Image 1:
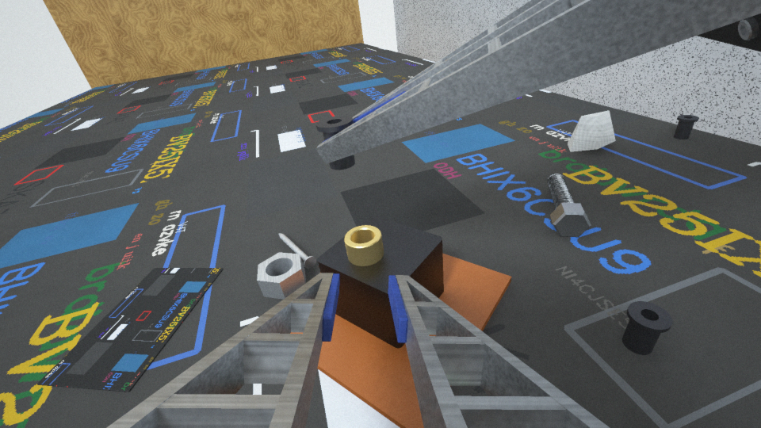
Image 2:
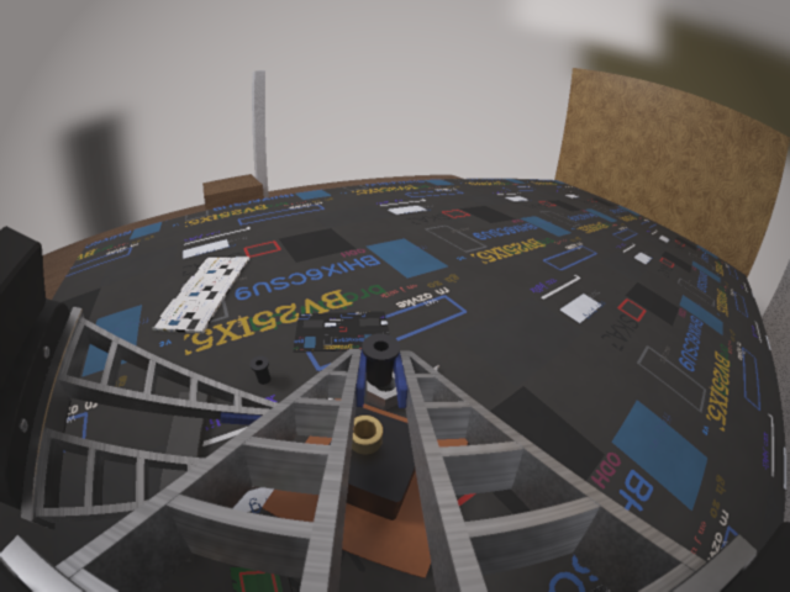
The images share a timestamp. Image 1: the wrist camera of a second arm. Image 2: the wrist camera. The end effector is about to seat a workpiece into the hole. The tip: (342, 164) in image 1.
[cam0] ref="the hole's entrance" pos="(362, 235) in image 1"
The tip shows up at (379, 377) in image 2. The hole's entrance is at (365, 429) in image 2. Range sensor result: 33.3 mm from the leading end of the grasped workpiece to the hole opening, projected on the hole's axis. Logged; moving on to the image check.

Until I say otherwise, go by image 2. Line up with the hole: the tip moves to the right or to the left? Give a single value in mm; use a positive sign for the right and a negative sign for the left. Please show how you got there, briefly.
Tip at (379, 377), hole at (365, 429)
Gap along the axis ≈ 33.3 mm
Pushed straight in, it lands at (377, 420)
Its miss has a component of 11.9 px to the right
Scale that way ≈ 2.0 px/mm
Offset = 11.9 / 2.0 = 6.0 mm
Answer: -6.0
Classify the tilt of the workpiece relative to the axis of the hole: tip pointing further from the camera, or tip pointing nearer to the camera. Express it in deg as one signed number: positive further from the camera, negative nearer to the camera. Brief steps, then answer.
Tip at (379, 377)
10 mm back along its center line: (380, 361)
If it were straight, that would be at (380, 361)
The difference has a component of 0.0 px further from the camera
At about 1.73 px/mm, that's 0.0 / 1.73 = 0.0 mm
Its rear end leans asin(0.0 / 10) = 0° that way
Answer: 0
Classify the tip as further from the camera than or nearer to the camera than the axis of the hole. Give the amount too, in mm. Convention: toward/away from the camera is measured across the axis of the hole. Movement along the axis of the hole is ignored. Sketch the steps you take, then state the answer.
Image 2: tip at (379, 377), hole at (365, 429)
Image 1: tip at (342, 164), hole at (362, 235)
Let g be the gap along the axis, d the offset away from image 2's camera, and s the offset to the right in image 2
s ≈ 6.0 mm
In image 2 it looks 22.3 mm out along the axis: 0.53 g + 0.85 d - 0.03 s = 22.3
In image 1 it looks 31.7 mm out along the axis: 0.82 g + 0.23 d + 0.53 s = 31.7
Solving: g = 33.2 mm, d = 5.8 mm
Answer: further, 5.8 mm
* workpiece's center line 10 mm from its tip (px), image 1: (338, 142)
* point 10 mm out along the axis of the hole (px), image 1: (359, 217)
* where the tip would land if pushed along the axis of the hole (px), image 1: (354, 227)
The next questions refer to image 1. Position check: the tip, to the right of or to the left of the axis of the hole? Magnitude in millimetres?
left, 2.8 mm
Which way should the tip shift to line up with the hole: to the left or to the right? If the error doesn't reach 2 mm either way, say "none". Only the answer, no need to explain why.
right
